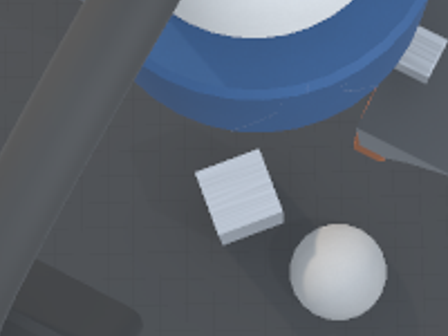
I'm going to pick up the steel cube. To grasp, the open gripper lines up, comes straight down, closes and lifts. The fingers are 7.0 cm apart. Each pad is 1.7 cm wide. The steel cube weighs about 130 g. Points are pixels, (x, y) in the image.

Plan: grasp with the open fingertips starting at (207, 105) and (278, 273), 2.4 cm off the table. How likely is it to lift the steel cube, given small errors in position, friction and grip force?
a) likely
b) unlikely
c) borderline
c
